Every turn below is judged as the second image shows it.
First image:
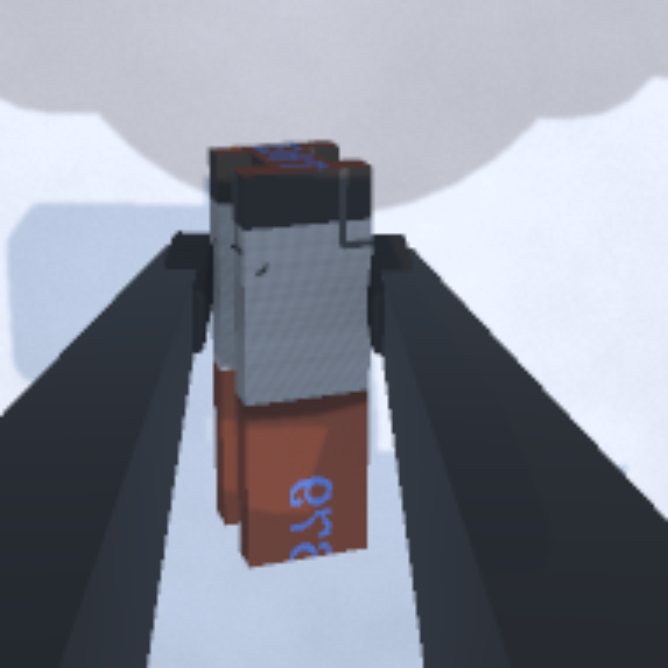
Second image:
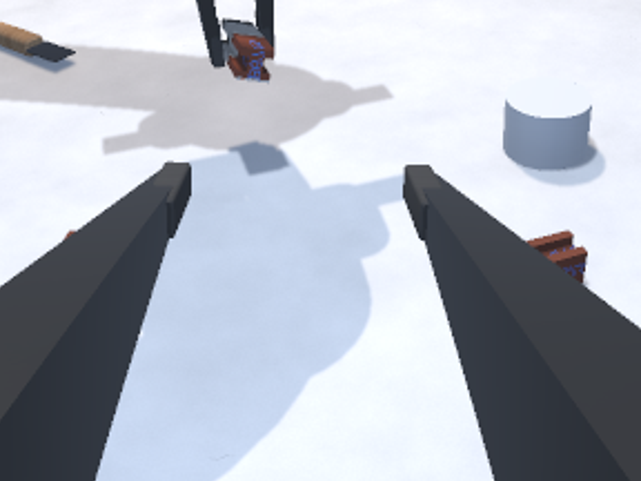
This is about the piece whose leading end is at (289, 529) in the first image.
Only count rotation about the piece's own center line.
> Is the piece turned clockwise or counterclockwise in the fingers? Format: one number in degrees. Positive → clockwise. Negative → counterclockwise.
18

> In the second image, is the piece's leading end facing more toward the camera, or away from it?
toward
